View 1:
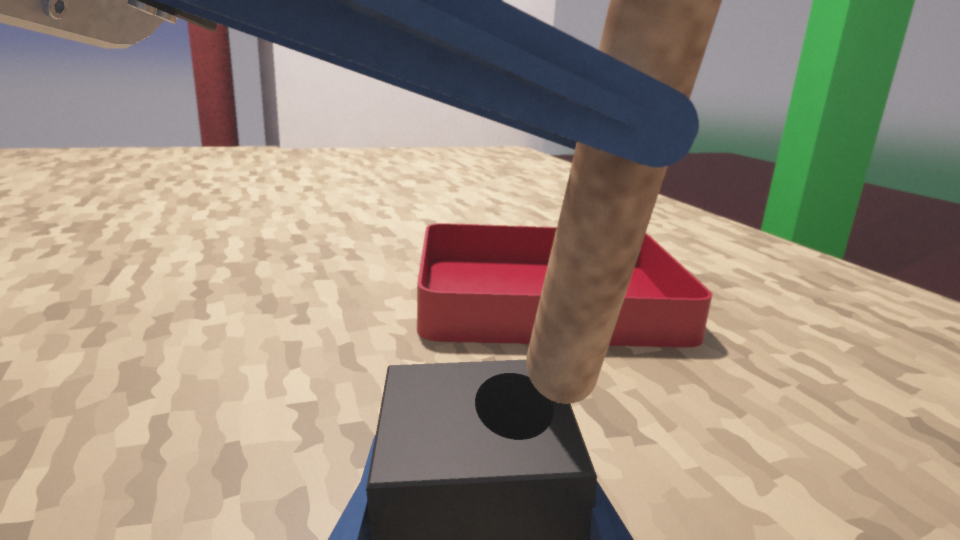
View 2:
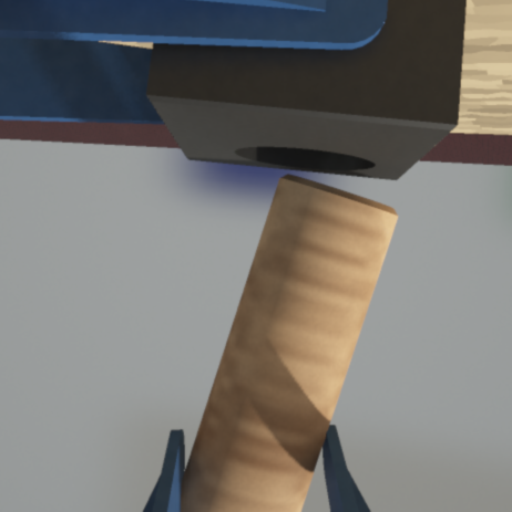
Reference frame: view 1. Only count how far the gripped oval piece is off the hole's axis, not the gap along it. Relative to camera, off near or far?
Far
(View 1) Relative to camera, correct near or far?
Near
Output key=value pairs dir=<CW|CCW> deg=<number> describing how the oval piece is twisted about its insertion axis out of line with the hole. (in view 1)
dir=CW deg=13
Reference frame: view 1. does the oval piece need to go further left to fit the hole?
yes
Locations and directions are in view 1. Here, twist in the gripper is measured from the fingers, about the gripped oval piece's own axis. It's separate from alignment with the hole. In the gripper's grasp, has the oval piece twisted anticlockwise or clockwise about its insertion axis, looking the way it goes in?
Clockwise
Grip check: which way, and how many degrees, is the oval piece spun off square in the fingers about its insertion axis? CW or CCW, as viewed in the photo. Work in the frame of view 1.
CW 9°
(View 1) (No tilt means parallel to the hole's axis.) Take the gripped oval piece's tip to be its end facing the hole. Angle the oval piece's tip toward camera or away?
toward
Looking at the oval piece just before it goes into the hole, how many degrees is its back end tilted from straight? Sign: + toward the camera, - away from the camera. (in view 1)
+11°
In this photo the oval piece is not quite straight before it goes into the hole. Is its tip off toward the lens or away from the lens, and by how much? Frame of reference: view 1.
Away from the lens, 11°
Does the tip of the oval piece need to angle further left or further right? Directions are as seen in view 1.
Further right
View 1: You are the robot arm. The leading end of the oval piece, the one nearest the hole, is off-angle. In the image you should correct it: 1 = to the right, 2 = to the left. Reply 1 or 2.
1
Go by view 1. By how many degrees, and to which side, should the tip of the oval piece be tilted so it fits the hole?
10° to the right
